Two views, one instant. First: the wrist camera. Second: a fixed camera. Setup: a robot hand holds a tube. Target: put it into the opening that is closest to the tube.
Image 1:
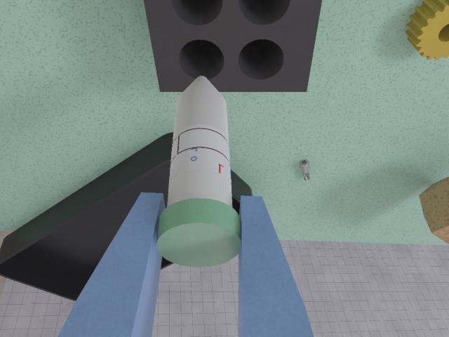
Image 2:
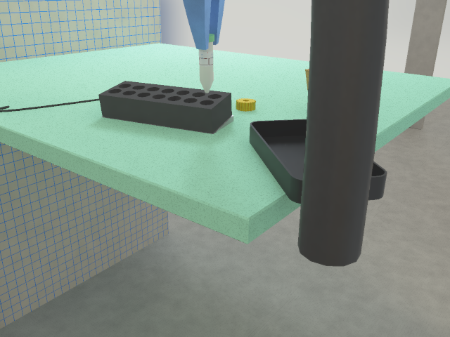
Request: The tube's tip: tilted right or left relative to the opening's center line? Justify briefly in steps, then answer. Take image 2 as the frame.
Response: Tip at [207, 92]
50 mm back along its center line: [206, 59]
If it were straight, that would be at [205, 59]
The difference has a component of 1.1 px right
At about 0.68 px/mm, that's 1.1 / 0.68 = 1.6 mm
Its back end leans asin(1.6 / 50) = 2° that way, so its tip points left
=> Left
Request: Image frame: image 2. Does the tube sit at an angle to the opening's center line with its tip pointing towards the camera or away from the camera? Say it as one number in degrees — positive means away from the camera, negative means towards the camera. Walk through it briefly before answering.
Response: If it were straight, the tube would be seen about 71° from end-on
It's seen about 73° from end-on
Its back end leans 73 - 71 = 2° away from the camera, so its tip points towards the camera
=> -2
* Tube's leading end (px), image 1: [201, 80]
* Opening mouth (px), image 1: [201, 60]
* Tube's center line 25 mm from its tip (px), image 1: [201, 116]
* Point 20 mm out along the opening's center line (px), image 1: [198, 85]
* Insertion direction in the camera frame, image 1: [0.02, -0.73, 0.68]
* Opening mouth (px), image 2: [206, 102]
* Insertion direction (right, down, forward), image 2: [0.04, 0.87, 0.49]
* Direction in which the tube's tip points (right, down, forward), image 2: [0.01, 0.90, 0.44]
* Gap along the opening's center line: 15.9 mm
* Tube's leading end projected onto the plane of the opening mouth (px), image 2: [207, 102]
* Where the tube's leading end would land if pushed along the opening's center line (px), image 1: [203, 61]
